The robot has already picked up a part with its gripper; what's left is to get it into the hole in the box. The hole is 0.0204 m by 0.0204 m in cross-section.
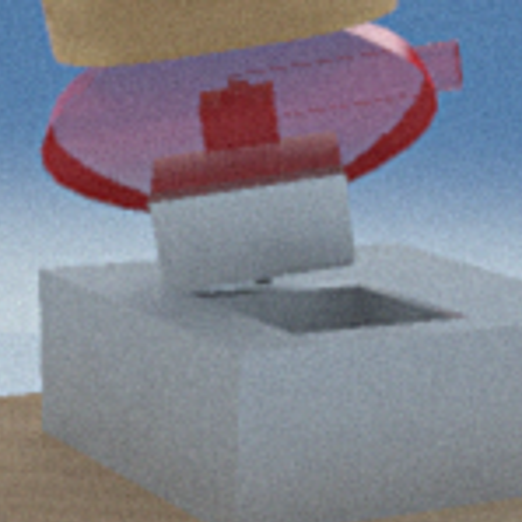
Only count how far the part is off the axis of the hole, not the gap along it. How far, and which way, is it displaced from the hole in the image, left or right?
7.5 mm left
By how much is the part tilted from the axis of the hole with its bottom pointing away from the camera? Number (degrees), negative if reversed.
6
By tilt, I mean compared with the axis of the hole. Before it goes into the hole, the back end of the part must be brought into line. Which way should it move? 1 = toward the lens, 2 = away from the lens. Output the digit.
2
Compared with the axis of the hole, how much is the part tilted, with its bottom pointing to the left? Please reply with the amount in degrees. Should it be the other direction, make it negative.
-10
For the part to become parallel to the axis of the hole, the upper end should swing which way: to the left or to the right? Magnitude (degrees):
10 degrees right
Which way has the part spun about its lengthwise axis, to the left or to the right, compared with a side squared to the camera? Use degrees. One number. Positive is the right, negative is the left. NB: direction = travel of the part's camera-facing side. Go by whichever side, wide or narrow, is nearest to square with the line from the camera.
-1
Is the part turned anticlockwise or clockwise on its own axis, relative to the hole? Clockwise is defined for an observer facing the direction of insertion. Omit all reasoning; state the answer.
Clockwise
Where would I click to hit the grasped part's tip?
(258, 254)
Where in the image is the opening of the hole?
(328, 305)
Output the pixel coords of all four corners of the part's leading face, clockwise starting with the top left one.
(172, 243), (341, 217), (351, 265), (169, 292)
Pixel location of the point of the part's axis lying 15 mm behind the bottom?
(236, 105)
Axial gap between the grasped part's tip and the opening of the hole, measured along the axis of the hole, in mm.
4.2 mm
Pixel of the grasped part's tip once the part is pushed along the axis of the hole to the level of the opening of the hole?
(257, 294)
